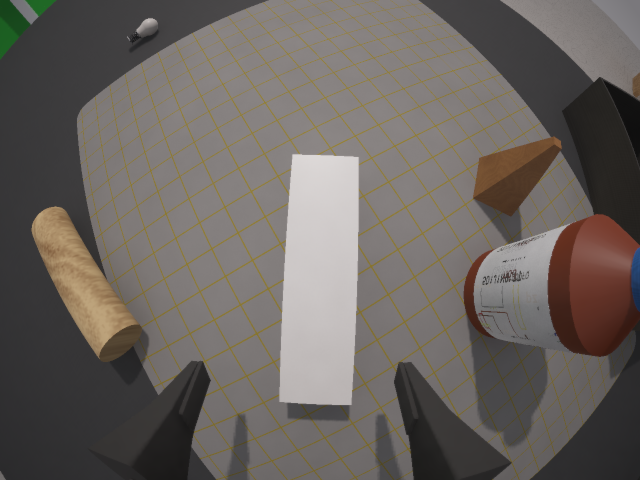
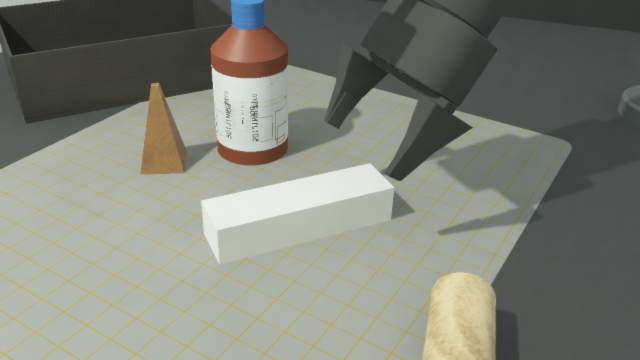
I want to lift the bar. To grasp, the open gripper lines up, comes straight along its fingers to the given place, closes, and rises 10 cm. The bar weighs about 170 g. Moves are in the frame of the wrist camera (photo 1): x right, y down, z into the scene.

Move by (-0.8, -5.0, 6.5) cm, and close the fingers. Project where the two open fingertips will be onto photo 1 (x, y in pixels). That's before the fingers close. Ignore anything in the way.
(228, 254) and (360, 252)

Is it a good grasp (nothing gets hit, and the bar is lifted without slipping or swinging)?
Yes

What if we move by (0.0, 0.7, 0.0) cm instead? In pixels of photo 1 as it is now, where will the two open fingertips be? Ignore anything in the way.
(209, 383) and (394, 385)

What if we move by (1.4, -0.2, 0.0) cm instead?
(236, 369) and (426, 365)

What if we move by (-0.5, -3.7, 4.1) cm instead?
(220, 278) and (371, 276)

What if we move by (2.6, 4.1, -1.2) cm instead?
(264, 460) and (444, 448)
